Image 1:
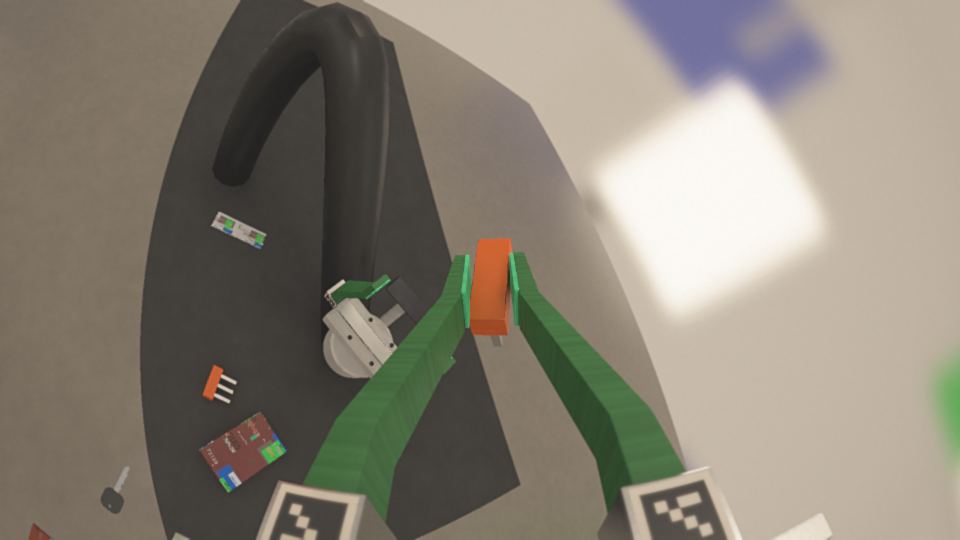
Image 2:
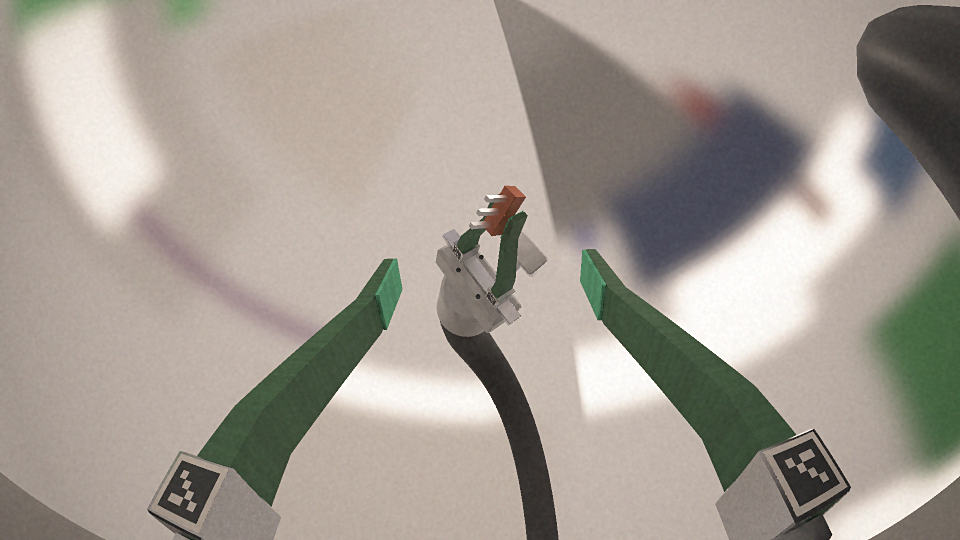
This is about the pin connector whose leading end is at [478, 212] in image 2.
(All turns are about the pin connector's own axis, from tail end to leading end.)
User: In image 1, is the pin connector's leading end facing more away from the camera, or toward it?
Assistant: Away
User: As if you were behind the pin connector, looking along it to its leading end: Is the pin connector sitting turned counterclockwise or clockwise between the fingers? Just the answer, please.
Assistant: Clockwise
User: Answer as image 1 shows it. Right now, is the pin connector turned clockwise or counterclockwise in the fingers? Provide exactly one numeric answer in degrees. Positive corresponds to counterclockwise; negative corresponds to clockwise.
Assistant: -7
